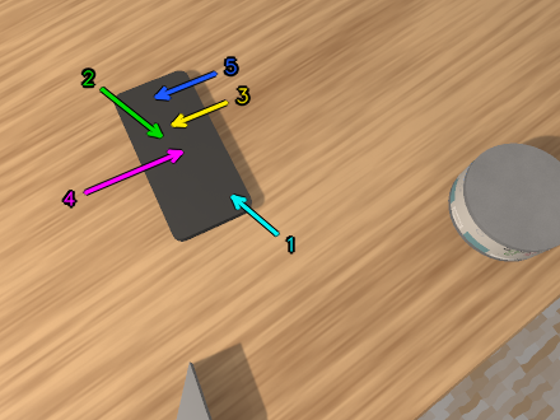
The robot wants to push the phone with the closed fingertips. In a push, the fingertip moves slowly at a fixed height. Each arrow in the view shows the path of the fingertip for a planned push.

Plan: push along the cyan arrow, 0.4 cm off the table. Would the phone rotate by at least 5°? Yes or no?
No
